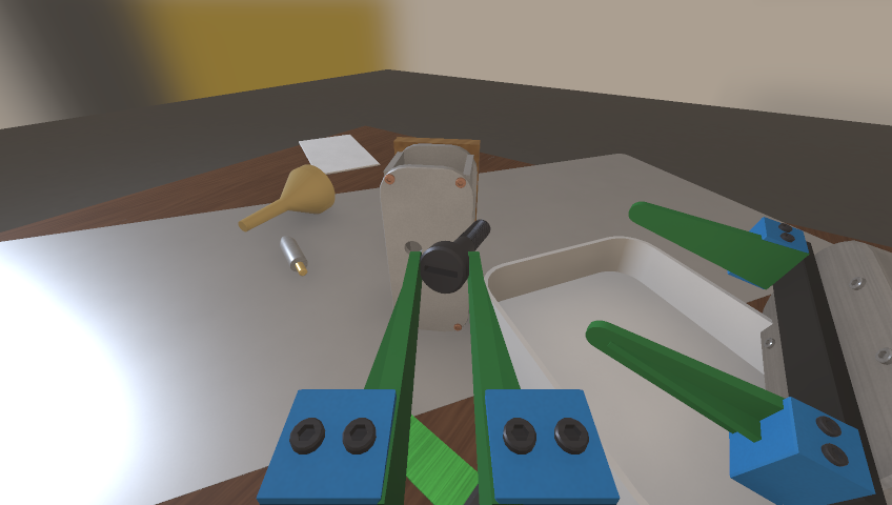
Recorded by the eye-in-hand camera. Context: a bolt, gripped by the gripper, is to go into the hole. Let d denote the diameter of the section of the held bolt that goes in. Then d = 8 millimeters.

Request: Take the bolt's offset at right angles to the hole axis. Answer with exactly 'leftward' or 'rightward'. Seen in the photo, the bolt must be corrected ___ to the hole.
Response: leftward

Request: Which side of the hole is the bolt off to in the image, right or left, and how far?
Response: Right, 27.1 mm

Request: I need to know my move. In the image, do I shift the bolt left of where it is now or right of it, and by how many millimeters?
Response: Left of it, 27.1 mm

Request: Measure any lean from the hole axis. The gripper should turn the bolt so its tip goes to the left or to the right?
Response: So the tip goes to the left.

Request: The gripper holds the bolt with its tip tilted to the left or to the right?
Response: The tip is tilted to the right.

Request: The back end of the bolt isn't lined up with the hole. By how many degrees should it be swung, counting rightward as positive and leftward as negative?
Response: +16°

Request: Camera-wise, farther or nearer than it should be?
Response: Nearer

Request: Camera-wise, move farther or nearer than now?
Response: Farther

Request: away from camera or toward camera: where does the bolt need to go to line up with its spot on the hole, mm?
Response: away from camera, 24.9 mm

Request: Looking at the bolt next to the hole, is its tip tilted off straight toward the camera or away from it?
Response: Its tip is tilted off away from the camera.

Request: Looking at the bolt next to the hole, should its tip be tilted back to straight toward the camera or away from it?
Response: Its tip should be tilted back toward the camera.

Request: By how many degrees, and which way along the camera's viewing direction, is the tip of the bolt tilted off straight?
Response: 10° away from the camera
